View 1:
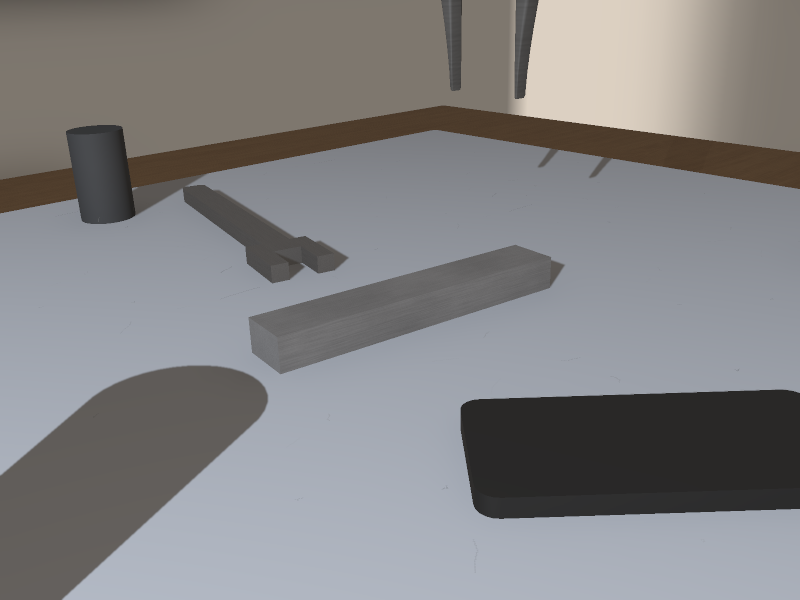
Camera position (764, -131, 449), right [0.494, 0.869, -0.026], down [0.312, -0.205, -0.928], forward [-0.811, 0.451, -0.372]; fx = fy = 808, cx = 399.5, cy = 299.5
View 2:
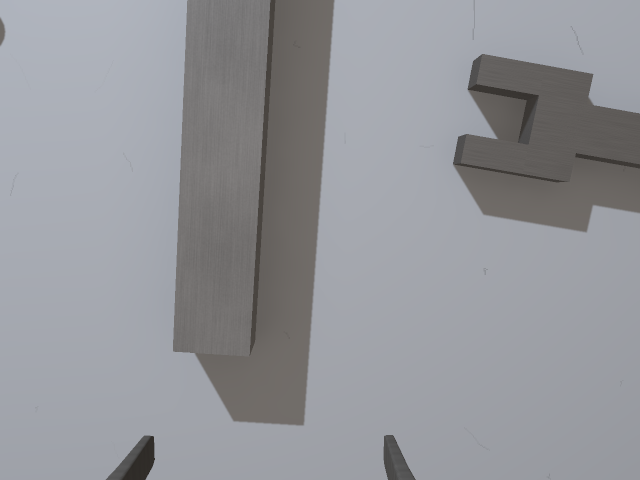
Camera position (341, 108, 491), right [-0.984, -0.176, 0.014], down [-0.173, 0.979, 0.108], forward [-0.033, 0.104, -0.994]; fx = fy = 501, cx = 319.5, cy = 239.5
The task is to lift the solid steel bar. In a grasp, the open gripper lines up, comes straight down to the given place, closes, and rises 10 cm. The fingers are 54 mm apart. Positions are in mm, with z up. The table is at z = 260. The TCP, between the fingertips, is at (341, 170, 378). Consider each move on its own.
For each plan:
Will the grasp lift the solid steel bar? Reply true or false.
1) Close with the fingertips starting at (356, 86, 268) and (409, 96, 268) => true
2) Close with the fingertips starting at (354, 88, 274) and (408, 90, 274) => true
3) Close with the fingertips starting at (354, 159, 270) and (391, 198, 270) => false
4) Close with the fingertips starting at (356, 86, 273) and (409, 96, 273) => true
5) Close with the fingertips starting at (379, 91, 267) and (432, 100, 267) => false
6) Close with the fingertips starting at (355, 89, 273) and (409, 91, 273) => true
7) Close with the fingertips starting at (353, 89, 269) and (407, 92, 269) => true
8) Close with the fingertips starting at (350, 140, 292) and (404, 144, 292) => false
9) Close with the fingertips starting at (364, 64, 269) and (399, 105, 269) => false
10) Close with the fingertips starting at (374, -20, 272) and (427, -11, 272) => false
